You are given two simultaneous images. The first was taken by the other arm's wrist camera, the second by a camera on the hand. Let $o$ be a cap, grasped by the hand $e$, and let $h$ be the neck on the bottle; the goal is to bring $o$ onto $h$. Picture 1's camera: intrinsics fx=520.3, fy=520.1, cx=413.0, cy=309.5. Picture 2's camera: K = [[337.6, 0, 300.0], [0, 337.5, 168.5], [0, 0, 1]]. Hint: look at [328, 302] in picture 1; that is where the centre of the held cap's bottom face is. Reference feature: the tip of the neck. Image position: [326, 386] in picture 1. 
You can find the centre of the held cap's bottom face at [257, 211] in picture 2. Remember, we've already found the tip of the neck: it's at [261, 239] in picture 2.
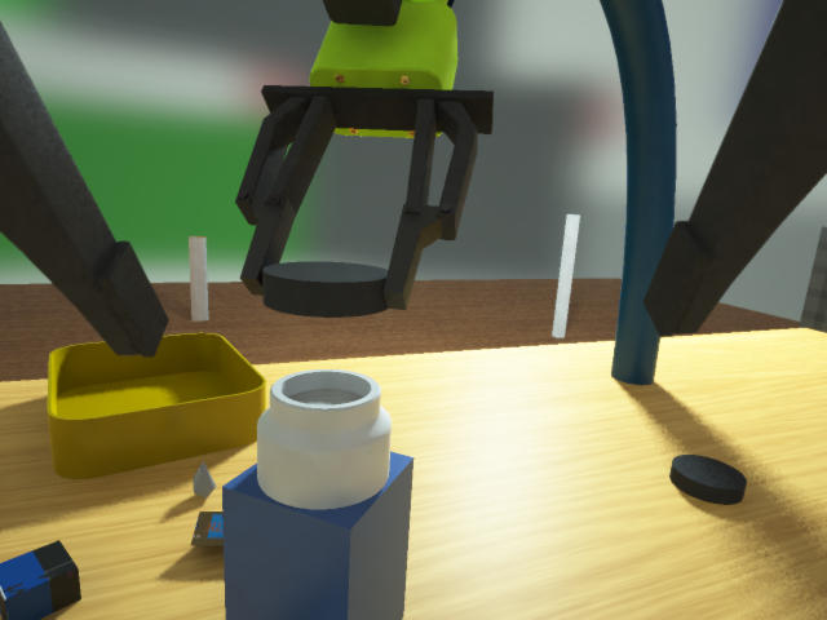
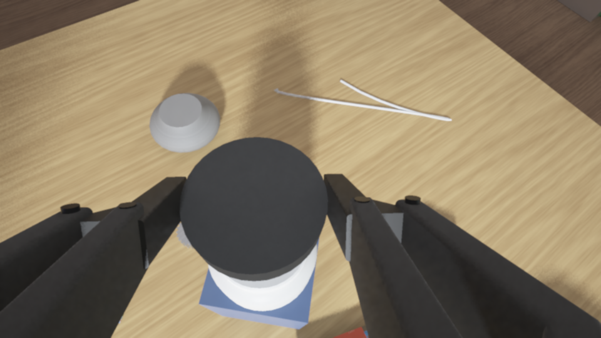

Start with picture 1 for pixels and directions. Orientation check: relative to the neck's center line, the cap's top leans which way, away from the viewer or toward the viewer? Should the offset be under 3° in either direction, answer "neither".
neither
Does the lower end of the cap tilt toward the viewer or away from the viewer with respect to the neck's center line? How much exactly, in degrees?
0°
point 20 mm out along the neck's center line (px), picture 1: [327, 345]
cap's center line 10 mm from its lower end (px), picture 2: [255, 202]
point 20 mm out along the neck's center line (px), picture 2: [259, 227]
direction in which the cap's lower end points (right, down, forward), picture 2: [-0.06, 0.46, 0.88]
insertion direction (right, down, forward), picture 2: [-0.06, 0.46, 0.89]
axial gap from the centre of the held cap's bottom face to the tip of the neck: 0.0401 m
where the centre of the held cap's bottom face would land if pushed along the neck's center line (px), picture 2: [261, 238]
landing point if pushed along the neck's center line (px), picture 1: [326, 387]
